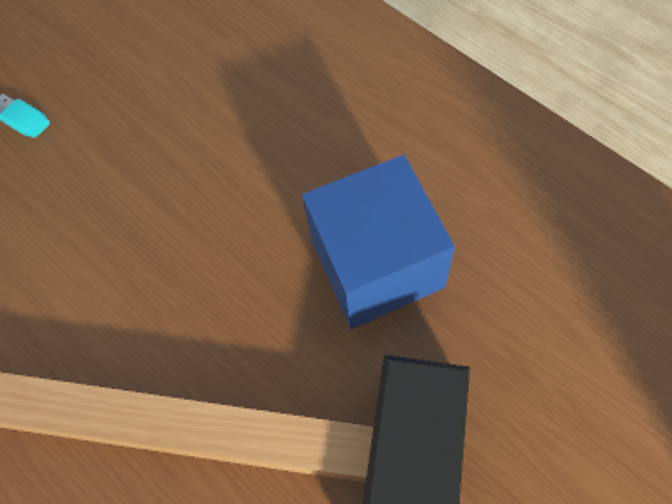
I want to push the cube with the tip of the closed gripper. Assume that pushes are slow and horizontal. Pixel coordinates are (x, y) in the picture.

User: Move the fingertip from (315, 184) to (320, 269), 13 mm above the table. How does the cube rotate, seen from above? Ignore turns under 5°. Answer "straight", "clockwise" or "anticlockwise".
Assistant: anticlockwise
